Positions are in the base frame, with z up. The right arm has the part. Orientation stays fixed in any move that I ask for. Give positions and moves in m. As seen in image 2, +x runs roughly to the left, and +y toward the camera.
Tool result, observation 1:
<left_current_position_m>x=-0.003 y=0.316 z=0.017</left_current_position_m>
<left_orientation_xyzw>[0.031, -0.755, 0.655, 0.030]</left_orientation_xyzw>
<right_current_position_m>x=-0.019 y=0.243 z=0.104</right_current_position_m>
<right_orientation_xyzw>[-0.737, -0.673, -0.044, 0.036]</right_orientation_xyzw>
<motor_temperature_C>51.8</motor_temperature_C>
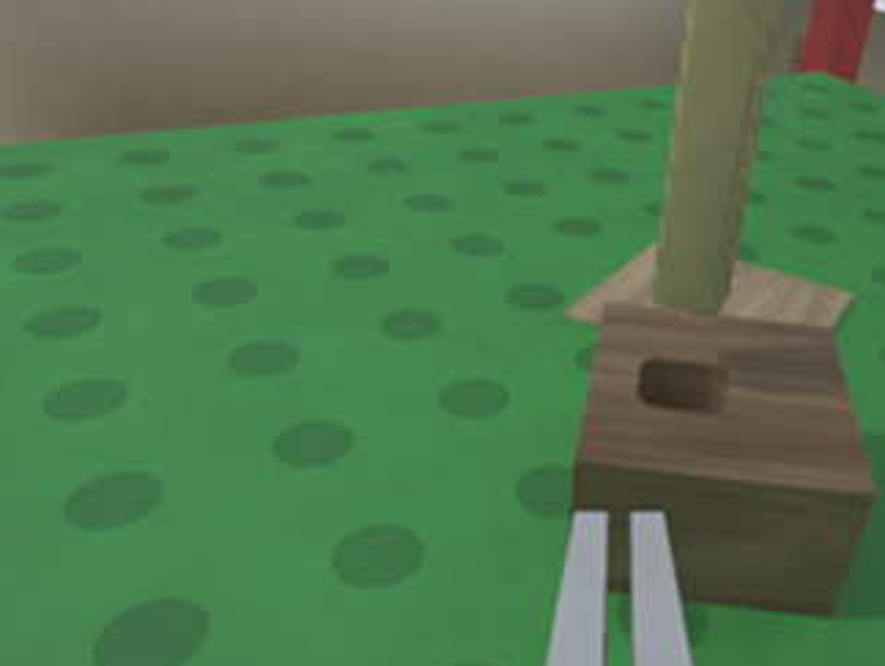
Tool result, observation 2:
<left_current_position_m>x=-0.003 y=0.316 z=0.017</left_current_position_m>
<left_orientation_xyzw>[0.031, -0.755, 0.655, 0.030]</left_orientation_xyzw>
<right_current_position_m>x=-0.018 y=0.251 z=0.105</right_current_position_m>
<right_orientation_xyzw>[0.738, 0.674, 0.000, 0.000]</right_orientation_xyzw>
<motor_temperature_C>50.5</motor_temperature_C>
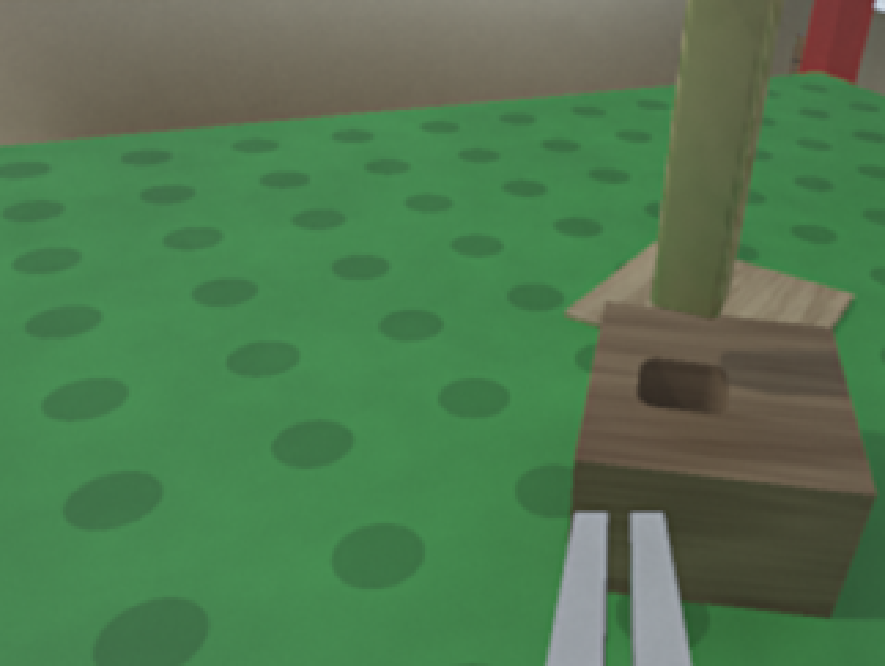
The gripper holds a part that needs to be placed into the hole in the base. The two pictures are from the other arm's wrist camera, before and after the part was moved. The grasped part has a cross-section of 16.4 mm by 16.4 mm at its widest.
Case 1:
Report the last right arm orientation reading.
[0.738, 0.674, 0.000, 0.000]
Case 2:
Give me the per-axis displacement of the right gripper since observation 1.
x=0.001 y=0.008 z=0.001
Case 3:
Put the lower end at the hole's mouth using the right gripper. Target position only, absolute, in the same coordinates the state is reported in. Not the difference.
x=-0.019 y=0.257 z=0.085
